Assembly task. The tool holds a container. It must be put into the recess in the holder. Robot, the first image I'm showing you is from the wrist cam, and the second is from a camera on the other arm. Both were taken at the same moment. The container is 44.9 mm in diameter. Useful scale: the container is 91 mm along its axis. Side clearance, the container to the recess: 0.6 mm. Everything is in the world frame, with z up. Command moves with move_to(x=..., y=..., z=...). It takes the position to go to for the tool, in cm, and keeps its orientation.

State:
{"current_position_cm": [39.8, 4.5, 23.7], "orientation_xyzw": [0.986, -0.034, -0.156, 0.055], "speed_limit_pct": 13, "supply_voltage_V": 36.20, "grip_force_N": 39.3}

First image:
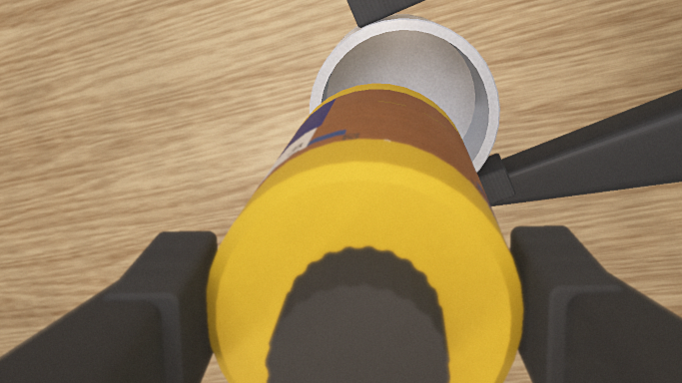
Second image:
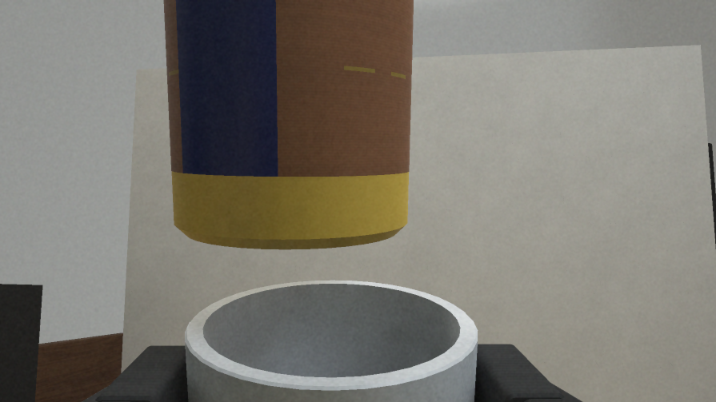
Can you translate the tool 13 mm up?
move_to(x=39.8, y=4.5, z=25.0)
